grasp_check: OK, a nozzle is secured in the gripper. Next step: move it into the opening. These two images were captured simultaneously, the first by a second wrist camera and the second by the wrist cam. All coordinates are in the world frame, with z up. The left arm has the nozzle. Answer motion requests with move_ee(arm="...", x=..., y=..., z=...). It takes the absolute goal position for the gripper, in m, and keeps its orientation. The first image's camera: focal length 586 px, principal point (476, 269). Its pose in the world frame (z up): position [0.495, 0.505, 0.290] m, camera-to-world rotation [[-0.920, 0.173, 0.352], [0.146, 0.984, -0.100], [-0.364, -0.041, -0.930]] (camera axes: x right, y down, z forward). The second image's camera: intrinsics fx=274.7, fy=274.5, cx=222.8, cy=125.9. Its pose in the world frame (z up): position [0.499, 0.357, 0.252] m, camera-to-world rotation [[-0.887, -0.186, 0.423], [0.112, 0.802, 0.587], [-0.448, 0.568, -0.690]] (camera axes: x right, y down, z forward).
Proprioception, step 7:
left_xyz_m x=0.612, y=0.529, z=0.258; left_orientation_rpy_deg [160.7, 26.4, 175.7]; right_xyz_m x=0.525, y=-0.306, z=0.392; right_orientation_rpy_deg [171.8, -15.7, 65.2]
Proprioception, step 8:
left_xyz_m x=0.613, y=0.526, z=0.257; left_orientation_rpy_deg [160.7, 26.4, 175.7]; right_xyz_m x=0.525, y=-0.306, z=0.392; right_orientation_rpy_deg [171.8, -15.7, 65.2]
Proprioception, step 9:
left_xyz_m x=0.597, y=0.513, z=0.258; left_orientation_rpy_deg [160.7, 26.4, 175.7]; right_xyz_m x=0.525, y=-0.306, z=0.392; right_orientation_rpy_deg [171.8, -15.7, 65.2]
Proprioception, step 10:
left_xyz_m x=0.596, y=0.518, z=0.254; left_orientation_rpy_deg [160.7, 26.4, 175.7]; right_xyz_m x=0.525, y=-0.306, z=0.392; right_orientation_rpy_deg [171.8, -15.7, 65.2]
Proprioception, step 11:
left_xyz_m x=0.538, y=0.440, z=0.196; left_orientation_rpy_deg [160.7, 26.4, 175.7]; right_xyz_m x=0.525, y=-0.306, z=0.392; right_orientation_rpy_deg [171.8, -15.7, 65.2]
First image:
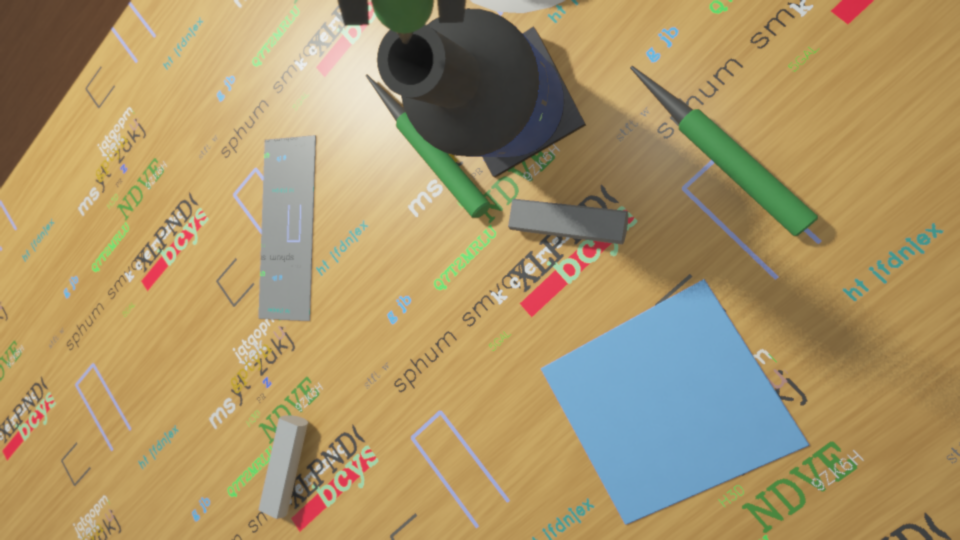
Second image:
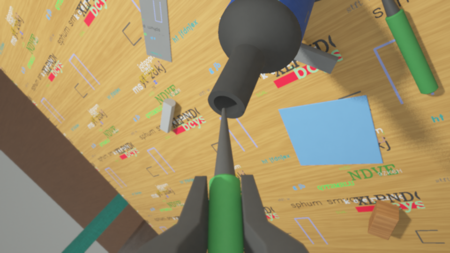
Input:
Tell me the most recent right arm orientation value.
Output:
[171.8, -15.7, 65.2]

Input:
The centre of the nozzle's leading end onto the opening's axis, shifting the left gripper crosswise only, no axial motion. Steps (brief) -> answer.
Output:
Now at x=0.538, y=0.440, z=0.196
Move by x=0.002, y=0.003, z=-0.001
x: 0.538 + 0.002 = 0.540
y: 0.440 + 0.003 = 0.443
z: 0.196 - 0.001 = 0.195
So: move_ee(arm="left", x=0.540, y=0.443, z=0.195)

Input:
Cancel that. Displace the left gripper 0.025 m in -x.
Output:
move_ee(arm="left", x=0.513, y=0.440, z=0.196)
